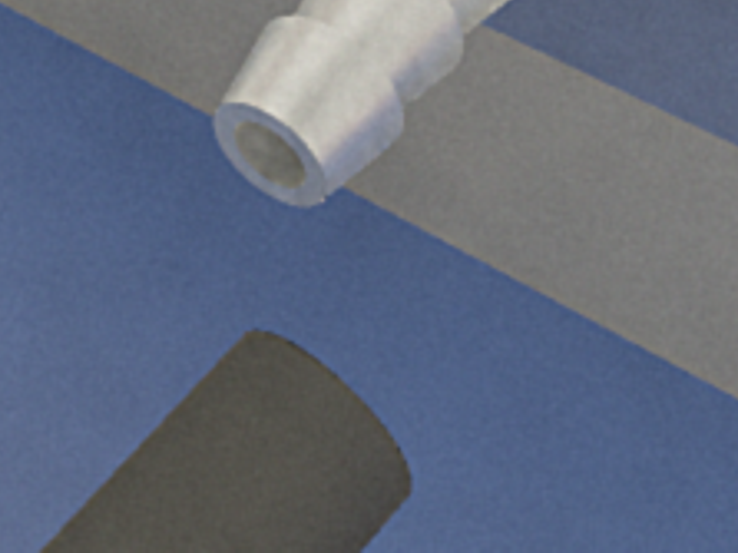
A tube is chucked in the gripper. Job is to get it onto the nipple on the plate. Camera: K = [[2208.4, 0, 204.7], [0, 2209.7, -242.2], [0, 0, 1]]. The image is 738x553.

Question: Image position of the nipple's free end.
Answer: (269, 154)
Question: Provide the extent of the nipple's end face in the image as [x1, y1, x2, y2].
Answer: [213, 102, 326, 206]
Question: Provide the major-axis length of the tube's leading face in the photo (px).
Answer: 231 px
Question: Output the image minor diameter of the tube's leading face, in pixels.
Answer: 65 px
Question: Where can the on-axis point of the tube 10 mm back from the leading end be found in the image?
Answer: (214, 538)
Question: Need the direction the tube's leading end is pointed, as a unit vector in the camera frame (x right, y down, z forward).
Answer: [0.67, -0.59, 0.44]
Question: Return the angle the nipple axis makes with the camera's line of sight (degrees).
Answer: 61.3°
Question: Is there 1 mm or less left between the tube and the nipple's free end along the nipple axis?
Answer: no
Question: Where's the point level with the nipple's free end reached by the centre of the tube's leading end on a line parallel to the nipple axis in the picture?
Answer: (366, 360)
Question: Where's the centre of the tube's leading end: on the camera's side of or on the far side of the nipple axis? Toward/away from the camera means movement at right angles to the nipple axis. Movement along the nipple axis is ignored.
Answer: far side
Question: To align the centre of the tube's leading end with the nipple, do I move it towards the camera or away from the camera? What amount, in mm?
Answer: towards, 11.8 mm
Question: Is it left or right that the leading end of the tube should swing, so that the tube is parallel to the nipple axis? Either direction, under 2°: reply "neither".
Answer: left
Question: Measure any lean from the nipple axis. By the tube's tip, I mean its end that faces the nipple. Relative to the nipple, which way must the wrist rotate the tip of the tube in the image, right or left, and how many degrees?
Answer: Left, 4.3 degrees
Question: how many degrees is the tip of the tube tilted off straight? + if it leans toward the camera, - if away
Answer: +8.4°
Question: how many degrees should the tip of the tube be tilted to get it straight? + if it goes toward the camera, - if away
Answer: -8.4°
